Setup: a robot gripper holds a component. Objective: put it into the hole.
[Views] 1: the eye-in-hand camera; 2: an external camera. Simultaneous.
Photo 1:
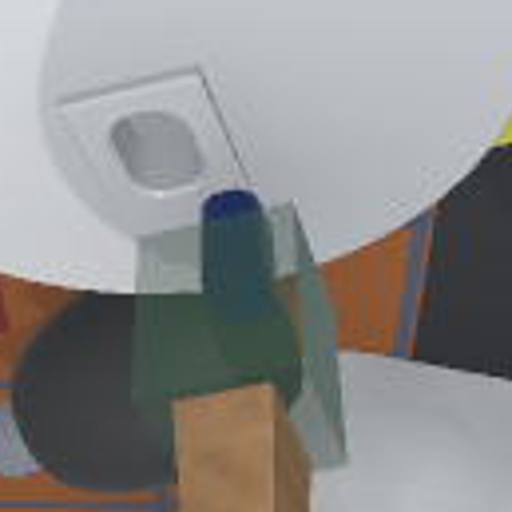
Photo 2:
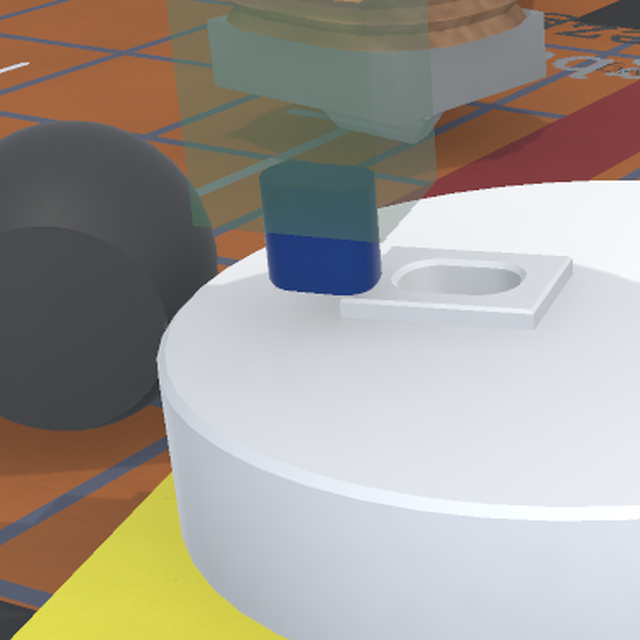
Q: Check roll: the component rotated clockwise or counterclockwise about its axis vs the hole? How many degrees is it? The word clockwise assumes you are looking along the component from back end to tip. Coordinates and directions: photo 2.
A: 0 deg
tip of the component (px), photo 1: [237, 221]
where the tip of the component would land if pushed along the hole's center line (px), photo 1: [237, 215]

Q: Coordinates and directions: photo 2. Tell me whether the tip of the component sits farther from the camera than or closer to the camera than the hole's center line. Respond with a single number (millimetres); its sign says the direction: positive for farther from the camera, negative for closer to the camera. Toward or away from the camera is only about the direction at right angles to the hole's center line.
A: -1.3

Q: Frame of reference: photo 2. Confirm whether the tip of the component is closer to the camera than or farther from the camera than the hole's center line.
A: closer
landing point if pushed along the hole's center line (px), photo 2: [327, 288]

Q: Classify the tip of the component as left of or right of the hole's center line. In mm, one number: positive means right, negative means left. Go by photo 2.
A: -14.4

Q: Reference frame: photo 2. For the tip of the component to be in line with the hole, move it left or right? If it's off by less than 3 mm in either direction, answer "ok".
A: right
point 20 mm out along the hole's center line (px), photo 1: [149, 284]
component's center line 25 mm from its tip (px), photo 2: [306, 56]
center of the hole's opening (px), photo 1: [157, 155]
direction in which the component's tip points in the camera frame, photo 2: [-0.03, 0.87, 0.49]

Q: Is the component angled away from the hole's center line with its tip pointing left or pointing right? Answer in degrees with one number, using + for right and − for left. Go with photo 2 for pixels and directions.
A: -1

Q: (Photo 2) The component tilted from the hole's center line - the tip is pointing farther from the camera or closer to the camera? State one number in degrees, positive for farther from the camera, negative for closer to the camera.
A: 2
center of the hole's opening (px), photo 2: [459, 276]
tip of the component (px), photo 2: [326, 280]
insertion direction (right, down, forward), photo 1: [-0.02, -0.81, 0.59]

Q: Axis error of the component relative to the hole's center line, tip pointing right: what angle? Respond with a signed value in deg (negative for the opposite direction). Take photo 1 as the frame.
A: -1
